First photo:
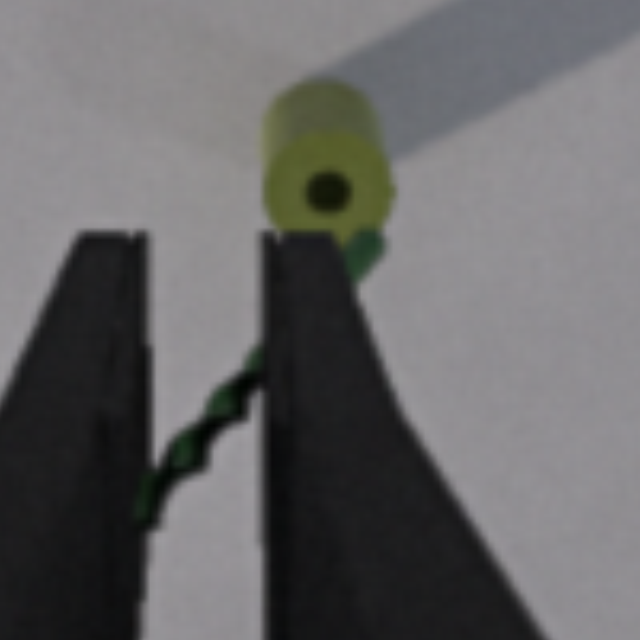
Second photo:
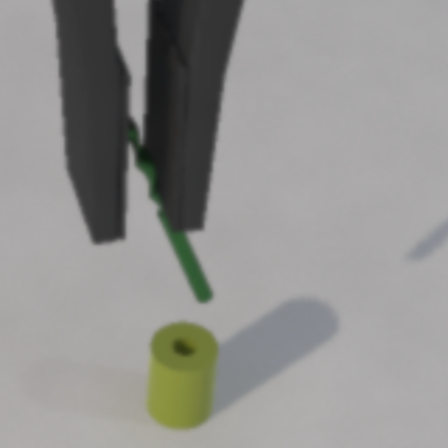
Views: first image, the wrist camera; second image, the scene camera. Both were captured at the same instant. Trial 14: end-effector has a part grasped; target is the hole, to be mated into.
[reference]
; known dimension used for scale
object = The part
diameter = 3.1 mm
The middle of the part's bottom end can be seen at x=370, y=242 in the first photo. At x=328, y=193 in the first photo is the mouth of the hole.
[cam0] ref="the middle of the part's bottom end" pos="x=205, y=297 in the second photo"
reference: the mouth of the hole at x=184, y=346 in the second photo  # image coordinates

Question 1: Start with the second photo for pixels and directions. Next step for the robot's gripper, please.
Tilt the part's rear end 19 degrees right and 5 degrees away from the camera, pivoting on its leading end. Move the part 2.7 mm left and 0.9 mm toward the camera. Then push it straight in.

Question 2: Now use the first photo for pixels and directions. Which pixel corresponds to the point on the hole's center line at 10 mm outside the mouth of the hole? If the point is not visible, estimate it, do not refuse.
x=334, y=236

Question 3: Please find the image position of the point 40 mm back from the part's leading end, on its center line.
x=192, y=452

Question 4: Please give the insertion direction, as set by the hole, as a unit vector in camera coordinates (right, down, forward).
[0.02, -0.29, 0.96]

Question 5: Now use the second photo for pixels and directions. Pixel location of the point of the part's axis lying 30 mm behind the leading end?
x=151, y=180

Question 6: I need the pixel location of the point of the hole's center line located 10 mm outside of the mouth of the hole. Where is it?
x=187, y=306

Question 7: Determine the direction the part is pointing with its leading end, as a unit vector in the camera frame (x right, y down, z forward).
[0.36, 0.64, 0.68]

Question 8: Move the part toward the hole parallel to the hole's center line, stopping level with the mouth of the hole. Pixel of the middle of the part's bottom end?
x=200, y=344

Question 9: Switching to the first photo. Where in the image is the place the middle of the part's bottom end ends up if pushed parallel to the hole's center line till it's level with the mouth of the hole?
x=361, y=192

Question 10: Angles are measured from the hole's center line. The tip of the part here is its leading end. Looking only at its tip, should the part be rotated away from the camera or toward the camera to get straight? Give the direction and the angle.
Toward the camera, 5°
